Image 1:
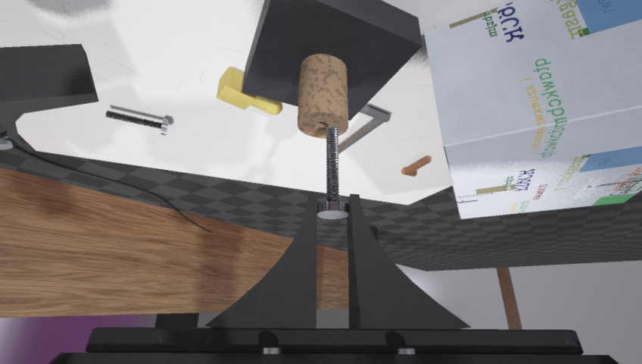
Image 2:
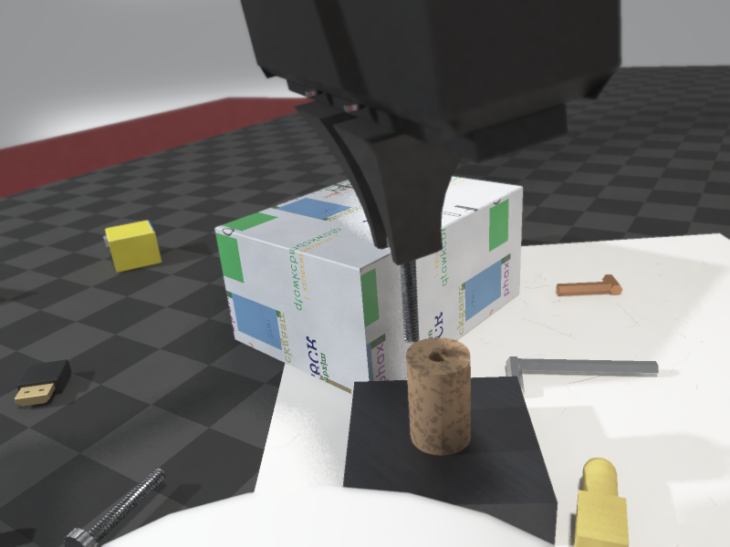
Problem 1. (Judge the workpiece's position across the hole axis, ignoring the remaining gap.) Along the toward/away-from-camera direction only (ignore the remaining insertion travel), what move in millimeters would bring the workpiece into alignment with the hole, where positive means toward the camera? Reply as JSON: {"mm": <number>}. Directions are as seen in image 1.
{"mm": -7.0}
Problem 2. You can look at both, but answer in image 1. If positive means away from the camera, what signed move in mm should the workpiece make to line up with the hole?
+7.0 mm
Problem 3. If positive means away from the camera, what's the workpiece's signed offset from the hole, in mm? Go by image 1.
-7.0 mm
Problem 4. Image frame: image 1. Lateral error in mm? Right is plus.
4.6 mm
